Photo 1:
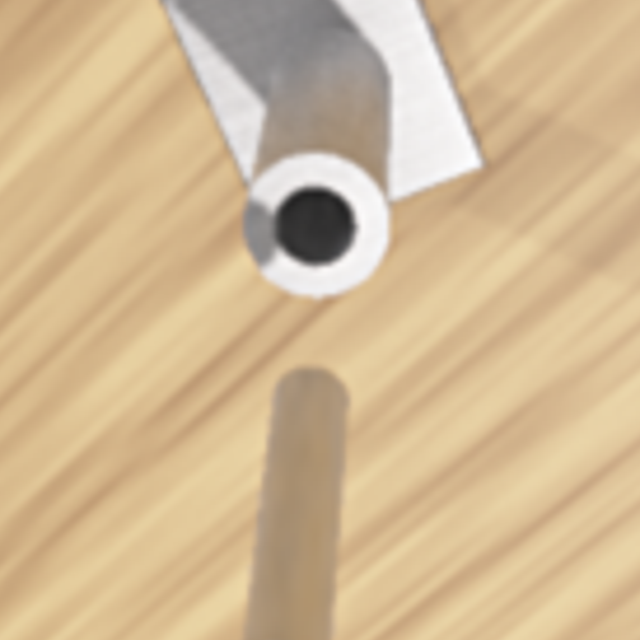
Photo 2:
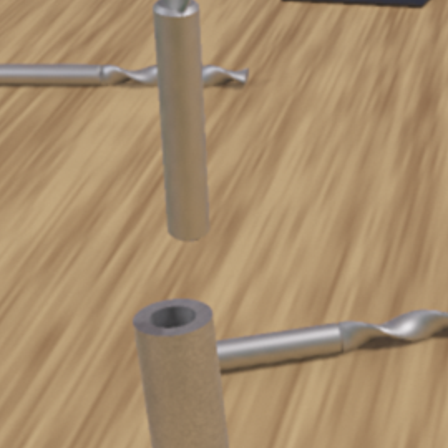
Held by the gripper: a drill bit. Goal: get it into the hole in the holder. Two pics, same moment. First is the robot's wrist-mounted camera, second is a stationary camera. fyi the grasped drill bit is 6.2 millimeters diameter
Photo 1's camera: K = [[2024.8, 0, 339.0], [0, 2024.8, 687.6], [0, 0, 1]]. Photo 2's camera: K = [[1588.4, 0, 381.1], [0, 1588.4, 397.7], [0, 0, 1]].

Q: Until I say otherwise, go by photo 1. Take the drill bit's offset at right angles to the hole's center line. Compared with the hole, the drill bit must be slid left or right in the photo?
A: Left

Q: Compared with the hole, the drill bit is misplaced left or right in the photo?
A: Right

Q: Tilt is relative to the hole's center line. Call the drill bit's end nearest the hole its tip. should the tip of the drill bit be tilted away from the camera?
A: yes

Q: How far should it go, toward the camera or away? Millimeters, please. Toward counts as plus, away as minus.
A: +7.6 mm
